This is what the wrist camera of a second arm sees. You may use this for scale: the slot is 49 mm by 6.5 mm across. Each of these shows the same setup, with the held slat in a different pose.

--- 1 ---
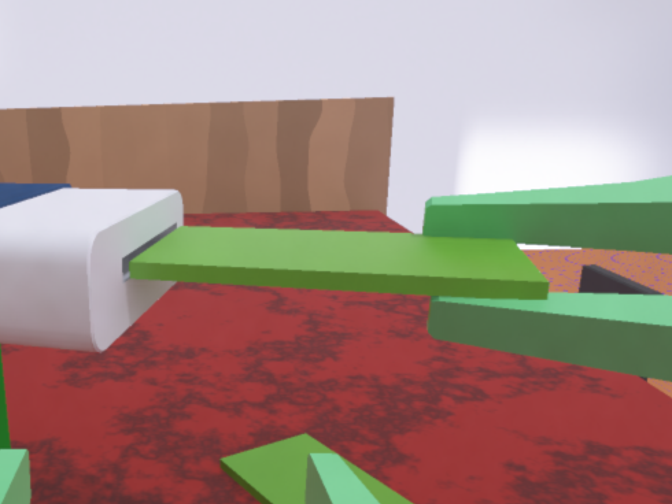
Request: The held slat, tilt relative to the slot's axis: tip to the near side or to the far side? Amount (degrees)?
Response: Near side, 0.2°
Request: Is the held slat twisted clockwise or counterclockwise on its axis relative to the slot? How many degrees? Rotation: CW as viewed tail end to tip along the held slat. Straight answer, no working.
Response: 0.0°
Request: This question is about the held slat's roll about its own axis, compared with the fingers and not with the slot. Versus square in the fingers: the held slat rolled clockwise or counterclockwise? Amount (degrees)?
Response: Clockwise, 19.3°
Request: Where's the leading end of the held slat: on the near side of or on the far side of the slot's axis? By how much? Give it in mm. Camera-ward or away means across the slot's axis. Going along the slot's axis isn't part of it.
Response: Far side, 0.1 mm

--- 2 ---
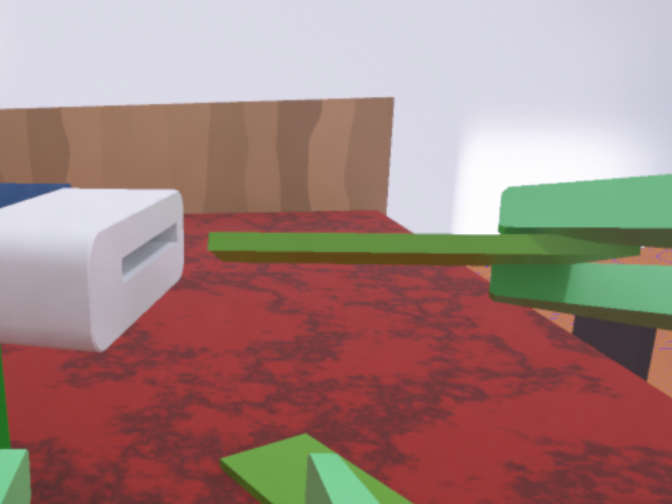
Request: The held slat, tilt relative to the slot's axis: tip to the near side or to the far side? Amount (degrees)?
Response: Near side, 7.6°
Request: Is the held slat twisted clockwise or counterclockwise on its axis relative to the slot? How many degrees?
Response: Clockwise, 17.4°
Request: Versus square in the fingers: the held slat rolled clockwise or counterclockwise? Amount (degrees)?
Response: Counterclockwise, 23.4°
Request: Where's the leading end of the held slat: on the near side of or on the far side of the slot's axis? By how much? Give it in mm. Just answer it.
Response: Near side, 0.4 mm

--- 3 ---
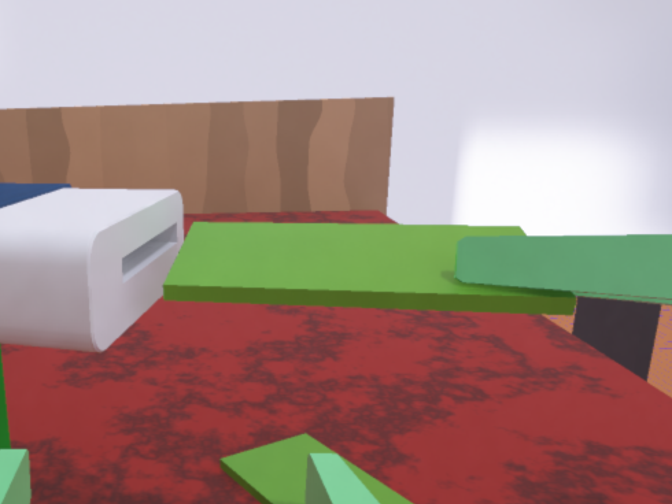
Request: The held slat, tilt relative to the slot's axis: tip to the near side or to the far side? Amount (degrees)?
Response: Near side, 5.1°
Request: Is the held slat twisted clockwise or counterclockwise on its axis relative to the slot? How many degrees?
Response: Counterclockwise, 8.6°
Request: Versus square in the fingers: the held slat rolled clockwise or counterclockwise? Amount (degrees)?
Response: Counterclockwise, 25.1°
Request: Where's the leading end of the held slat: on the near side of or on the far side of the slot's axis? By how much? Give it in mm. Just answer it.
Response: Far side, 1.9 mm

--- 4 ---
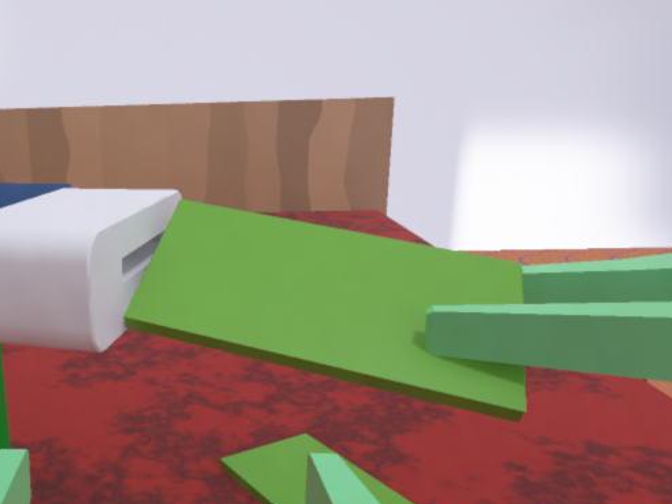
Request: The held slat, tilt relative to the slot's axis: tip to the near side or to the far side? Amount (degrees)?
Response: Near side, 2.7°
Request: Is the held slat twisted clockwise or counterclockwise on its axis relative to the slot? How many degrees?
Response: Counterclockwise, 29.8°
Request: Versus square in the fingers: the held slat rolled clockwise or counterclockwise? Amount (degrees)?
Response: Counterclockwise, 29.7°
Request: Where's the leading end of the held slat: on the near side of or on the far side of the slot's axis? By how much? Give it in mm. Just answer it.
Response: Near side, 5.3 mm

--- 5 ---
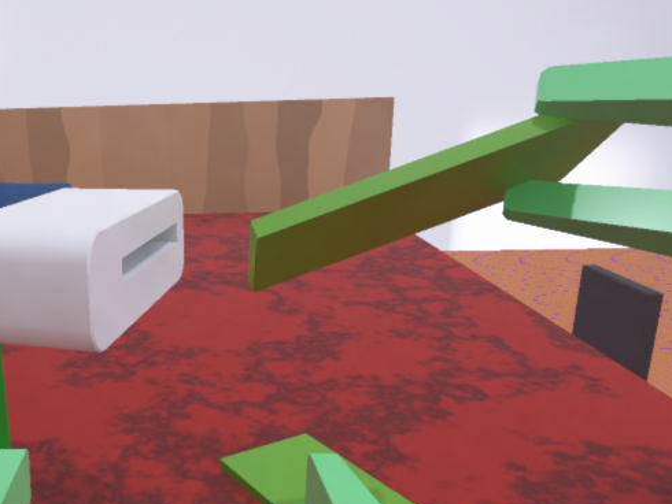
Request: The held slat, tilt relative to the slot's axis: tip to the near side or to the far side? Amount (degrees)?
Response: Near side, 17.2°
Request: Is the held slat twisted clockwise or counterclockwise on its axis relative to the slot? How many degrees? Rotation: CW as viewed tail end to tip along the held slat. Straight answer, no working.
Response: Clockwise, 29.6°
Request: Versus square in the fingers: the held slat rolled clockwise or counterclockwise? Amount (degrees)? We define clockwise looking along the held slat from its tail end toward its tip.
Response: Counterclockwise, 17.4°
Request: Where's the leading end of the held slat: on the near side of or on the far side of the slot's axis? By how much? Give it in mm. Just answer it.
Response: Near side, 8.8 mm

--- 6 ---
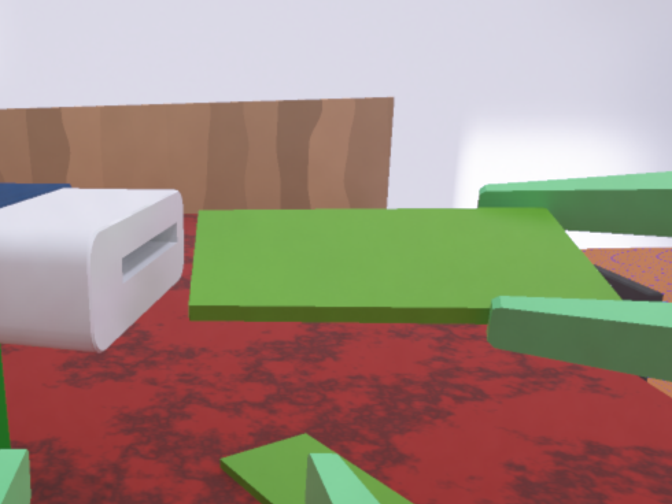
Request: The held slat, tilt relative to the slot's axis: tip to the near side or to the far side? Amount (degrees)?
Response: Near side, 10.9°
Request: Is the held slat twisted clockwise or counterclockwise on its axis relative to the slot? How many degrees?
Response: Counterclockwise, 17.3°
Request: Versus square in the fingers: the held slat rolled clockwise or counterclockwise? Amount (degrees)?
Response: Clockwise, 0.5°
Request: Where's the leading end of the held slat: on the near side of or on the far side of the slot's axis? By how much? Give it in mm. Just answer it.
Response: Near side, 12.8 mm

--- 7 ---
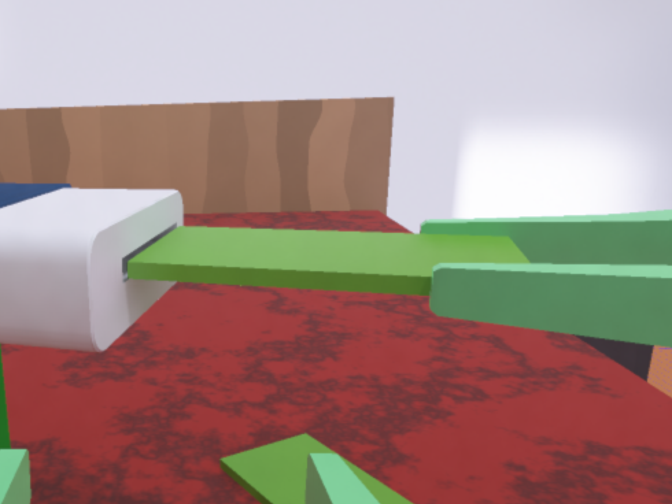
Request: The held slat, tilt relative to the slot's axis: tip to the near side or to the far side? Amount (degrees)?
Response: 0.0°
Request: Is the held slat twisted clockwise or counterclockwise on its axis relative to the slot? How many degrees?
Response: 0.0°
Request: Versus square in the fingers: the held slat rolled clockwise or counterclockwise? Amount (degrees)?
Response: 0.0°
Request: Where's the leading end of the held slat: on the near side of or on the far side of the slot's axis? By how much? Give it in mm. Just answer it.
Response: 0.0 mm

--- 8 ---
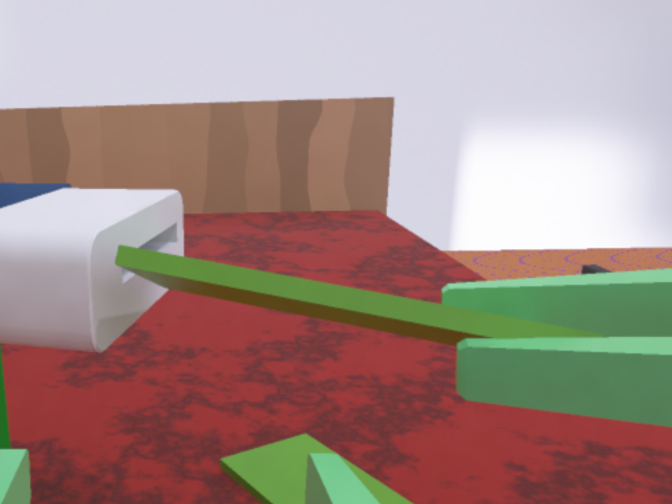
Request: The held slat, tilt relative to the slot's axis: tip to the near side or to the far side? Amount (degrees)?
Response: Near side, 2.3°
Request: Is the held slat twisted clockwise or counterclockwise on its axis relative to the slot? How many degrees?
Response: Clockwise, 22.3°
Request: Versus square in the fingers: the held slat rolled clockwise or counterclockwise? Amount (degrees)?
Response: Clockwise, 22.4°
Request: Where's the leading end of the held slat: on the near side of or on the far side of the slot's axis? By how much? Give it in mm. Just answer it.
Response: Near side, 23.1 mm
